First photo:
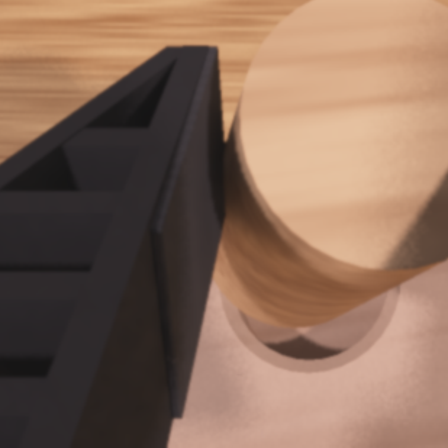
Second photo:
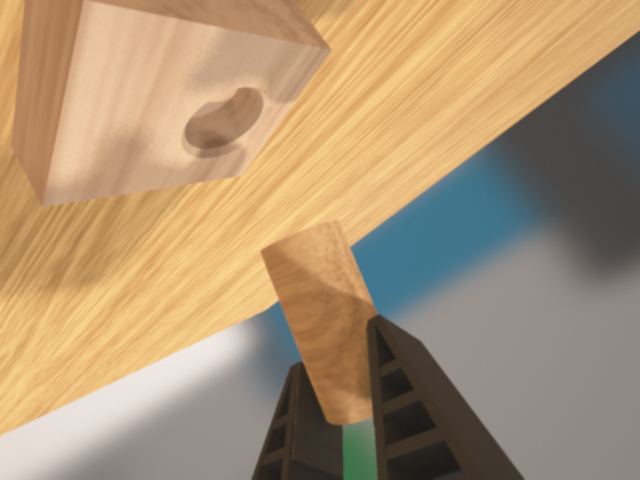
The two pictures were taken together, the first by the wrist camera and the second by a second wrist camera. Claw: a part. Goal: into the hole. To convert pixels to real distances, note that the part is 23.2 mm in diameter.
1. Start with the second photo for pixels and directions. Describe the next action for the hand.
Tilt the part's rear end 10 degrees to the right and 7 degrees nearer to the camera, pivoting on its tip. Then slide it straight in.

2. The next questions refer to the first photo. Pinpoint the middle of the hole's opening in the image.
(310, 275)

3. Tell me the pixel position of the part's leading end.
(295, 230)

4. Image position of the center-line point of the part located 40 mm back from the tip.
(366, 144)

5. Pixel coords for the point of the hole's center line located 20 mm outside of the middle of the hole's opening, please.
(303, 255)

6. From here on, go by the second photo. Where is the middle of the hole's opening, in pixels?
(229, 125)

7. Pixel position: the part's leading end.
(299, 236)

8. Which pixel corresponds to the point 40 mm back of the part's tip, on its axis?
(355, 374)

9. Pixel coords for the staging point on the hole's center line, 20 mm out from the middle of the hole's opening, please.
(263, 179)

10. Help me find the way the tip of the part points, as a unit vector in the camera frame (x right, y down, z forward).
[-0.38, -0.92, 0.07]

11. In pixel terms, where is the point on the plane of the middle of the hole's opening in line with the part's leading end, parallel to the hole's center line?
(228, 125)

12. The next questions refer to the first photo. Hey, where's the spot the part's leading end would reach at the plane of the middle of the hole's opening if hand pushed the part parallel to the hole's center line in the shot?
(311, 276)

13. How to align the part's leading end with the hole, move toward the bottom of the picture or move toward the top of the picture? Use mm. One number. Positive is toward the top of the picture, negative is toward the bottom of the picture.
0.0
